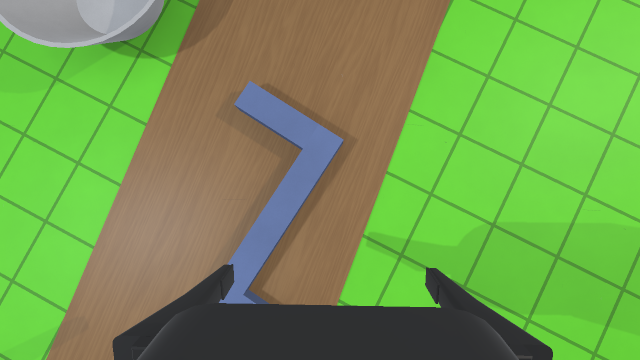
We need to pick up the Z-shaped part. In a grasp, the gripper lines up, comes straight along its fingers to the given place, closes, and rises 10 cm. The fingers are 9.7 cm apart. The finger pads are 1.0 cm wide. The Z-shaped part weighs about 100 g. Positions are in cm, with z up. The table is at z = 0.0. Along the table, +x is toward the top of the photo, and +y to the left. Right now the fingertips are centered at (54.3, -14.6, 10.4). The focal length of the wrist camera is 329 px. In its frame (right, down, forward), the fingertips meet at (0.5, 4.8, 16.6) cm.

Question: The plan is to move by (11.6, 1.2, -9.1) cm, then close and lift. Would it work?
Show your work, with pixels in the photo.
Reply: Open fingertips: (255, 105) and (374, 106)
Their height above the table: 1.2 cm
Way in: a finger hits the Z-shaped part at (253, 111).
Answer: No

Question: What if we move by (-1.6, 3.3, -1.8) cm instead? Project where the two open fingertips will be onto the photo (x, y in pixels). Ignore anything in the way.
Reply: (185, 294) and (357, 297)

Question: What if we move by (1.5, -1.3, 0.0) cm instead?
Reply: (259, 242) and (450, 245)

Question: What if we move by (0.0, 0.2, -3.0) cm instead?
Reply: (244, 263) and (406, 266)

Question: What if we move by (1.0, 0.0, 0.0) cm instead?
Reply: (234, 253) and (425, 256)
